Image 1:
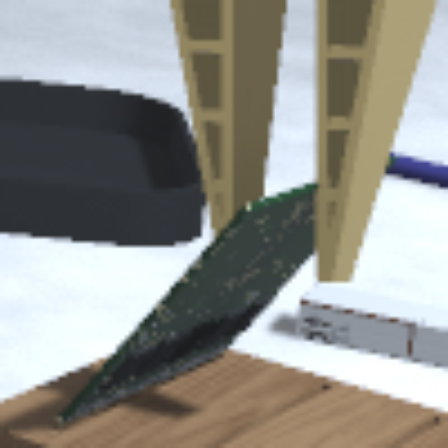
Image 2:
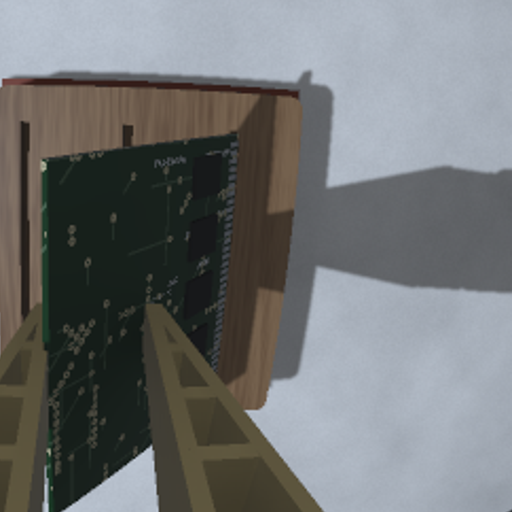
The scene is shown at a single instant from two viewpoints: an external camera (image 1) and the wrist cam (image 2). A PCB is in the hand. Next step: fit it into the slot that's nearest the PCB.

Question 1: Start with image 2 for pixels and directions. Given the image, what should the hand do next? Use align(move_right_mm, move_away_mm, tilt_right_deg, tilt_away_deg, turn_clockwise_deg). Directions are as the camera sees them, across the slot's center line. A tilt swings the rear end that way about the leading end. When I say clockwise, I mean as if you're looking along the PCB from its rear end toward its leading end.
align(-0.3, -0.3, 32, 11, 0)
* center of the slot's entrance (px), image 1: (143, 390)
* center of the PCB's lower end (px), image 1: (143, 385)
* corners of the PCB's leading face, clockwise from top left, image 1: (59, 417), (214, 350), (219, 355), (64, 423)
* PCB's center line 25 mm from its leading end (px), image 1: (213, 307)
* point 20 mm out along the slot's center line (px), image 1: (155, 300)
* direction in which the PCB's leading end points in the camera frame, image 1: [-0.55, 0.72, 0.41]
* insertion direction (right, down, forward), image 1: [-0.11, 0.98, 0.16]
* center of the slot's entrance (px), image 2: (223, 272)
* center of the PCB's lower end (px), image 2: (225, 275)
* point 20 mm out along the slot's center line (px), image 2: (230, 302)
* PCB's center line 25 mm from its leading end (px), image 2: (171, 304)
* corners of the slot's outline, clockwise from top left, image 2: (229, 132), (239, 133), (214, 391), (205, 391)
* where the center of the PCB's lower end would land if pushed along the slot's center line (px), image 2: (224, 273)
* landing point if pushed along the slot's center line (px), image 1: (142, 389)
